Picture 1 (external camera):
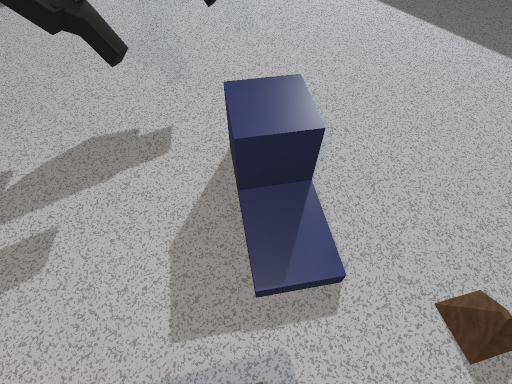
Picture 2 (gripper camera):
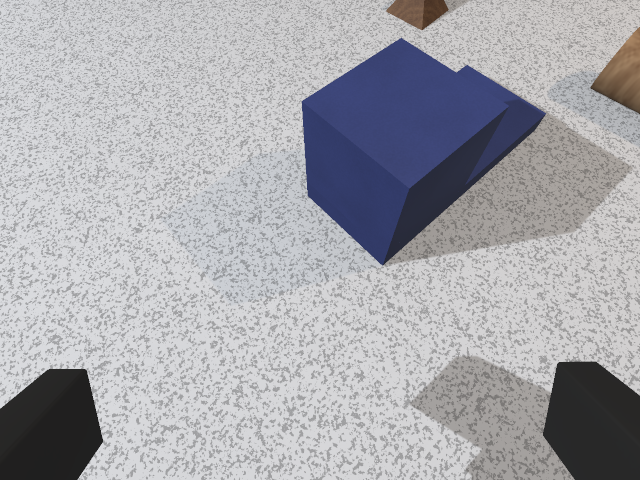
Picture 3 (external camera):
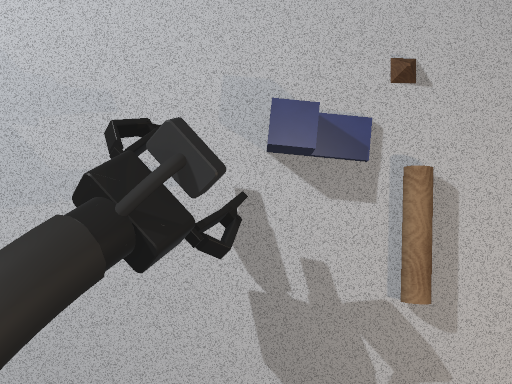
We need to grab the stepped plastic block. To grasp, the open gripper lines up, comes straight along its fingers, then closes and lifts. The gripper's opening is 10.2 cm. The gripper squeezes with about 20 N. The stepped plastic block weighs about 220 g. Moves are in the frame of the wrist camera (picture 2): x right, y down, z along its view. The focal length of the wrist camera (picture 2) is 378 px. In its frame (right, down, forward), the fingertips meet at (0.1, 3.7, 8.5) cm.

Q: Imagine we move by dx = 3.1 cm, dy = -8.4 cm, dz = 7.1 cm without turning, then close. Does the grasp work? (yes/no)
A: yes

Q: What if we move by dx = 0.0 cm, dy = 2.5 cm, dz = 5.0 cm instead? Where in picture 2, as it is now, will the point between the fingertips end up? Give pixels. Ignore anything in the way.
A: (321, 412)
